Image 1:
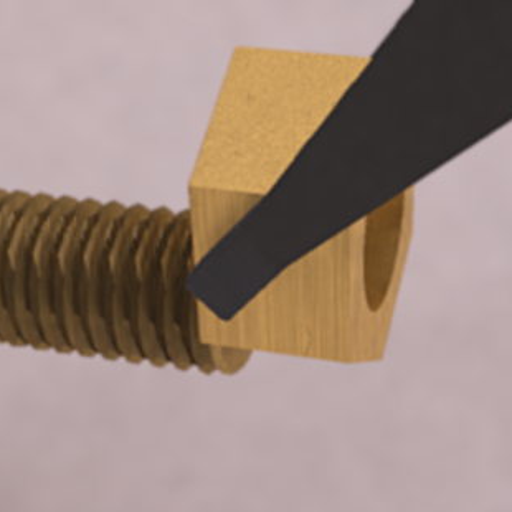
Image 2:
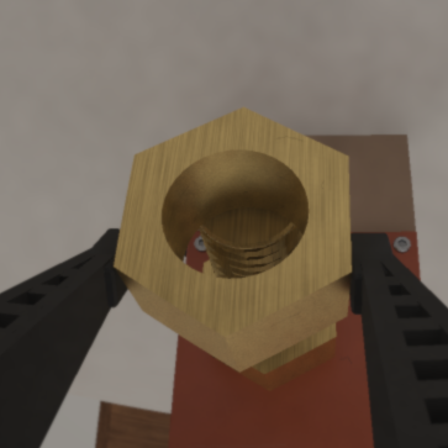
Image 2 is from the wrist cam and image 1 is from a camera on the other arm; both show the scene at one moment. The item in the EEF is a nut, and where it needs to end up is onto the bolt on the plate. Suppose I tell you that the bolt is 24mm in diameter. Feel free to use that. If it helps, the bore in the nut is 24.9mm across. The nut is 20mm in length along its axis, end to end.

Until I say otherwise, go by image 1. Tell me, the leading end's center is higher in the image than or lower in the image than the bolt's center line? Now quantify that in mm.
13.1 mm higher
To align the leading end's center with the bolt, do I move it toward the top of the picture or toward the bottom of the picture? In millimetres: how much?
13.1 mm down
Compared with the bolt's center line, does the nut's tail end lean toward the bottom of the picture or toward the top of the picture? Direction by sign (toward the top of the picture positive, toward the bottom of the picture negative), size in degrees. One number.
0
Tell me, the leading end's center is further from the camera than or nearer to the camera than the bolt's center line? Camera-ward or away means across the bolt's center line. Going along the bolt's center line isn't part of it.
Nearer
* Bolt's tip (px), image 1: (244, 297)
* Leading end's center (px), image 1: (241, 204)
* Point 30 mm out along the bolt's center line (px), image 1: (446, 323)
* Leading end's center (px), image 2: (246, 262)
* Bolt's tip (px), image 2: (247, 196)
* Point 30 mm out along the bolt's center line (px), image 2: (231, 106)
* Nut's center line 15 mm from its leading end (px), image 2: (237, 225)
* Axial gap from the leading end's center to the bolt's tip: 0.7 mm
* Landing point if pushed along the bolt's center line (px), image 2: (246, 264)
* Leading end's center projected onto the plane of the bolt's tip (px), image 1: (237, 203)
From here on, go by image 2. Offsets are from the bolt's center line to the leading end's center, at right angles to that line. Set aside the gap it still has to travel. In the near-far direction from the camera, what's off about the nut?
It's too near the camera.
